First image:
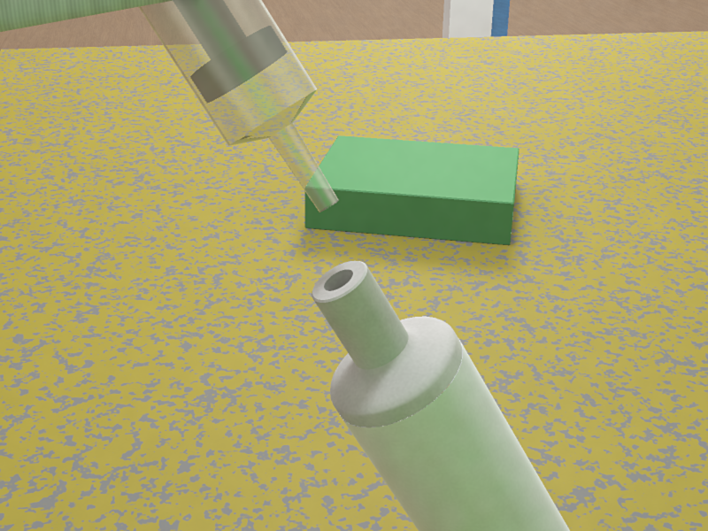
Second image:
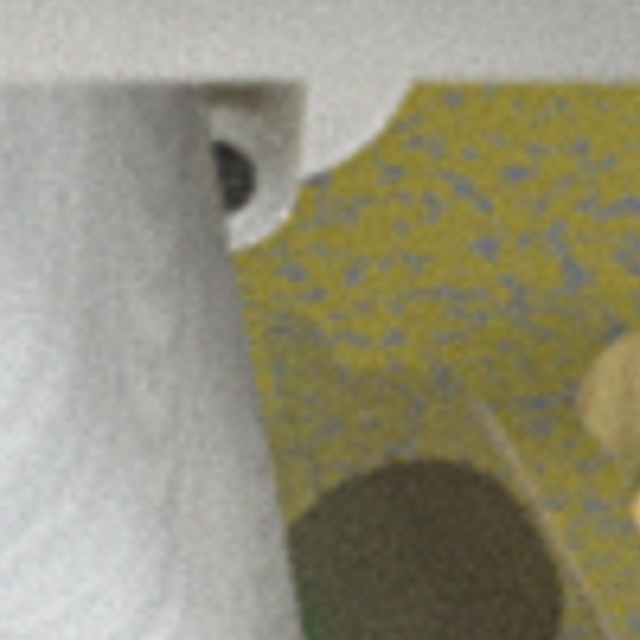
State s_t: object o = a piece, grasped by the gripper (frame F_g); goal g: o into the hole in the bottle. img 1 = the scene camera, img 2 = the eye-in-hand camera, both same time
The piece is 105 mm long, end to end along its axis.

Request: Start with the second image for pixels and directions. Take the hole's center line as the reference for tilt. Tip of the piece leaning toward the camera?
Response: No
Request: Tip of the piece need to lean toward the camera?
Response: Yes
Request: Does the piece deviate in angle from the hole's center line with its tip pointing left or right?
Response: left
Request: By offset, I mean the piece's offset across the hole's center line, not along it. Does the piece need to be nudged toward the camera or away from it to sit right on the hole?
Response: Toward it
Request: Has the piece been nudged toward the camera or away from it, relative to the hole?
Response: Away from it
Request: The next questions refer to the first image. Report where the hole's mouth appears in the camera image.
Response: x=338, y=280
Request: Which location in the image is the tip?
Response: x=329, y=206
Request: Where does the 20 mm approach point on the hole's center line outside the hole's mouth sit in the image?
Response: x=290, y=204
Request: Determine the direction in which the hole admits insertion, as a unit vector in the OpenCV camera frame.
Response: [0.47, 0.76, 0.45]
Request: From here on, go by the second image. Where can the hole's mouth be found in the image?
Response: x=213, y=178
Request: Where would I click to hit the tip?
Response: x=290, y=338
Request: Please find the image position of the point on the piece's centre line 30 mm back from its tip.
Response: x=398, y=567
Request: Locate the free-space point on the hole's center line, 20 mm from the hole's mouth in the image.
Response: x=190, y=324
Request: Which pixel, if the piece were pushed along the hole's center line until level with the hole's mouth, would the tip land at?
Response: x=300, y=247
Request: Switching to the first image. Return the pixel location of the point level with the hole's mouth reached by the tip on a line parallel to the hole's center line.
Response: x=357, y=252
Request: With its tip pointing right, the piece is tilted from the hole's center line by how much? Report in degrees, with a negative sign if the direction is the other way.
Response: 0.9
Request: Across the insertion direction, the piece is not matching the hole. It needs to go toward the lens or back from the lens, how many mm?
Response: Toward the lens, 6.3 mm.
